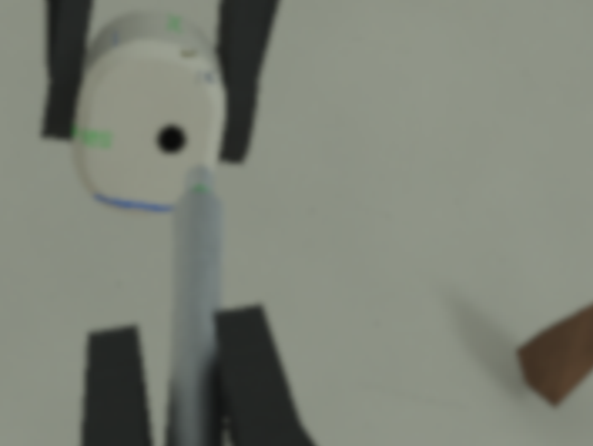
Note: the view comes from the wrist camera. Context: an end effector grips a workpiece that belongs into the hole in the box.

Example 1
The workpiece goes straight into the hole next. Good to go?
No. Tilt the workpiece's back end 4° right and 4° to the near side, pivoting on its leading end. Move the workpiece 3.1 mm left and 0.6 mm to the near side. Then push it straight in.
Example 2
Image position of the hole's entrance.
[171, 139]
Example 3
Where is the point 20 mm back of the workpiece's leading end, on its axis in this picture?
[198, 269]
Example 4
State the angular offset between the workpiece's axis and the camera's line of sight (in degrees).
27
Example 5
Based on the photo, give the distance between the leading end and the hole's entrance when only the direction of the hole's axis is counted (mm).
11.8
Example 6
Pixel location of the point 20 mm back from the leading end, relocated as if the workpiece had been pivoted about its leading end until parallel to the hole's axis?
[208, 254]
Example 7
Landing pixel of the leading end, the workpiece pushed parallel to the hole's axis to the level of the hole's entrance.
[195, 141]
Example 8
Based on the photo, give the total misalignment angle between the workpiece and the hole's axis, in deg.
6
